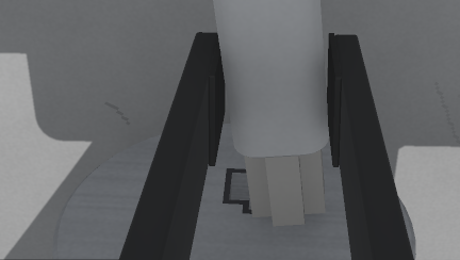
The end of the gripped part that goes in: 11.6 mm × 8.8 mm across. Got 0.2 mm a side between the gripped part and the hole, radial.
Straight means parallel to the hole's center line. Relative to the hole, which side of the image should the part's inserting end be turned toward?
Left

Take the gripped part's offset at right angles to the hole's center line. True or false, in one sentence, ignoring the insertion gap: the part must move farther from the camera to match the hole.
True, it must move farther from the camera.

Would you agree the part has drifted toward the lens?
Yes

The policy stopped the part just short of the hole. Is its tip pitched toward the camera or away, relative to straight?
Its tip is pitched away from the camera.

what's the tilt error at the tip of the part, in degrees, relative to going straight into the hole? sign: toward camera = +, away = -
-4°

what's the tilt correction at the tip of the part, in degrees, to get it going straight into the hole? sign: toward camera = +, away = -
+4°

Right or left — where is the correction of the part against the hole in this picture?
Left

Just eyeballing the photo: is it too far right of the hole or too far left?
It's too far right.
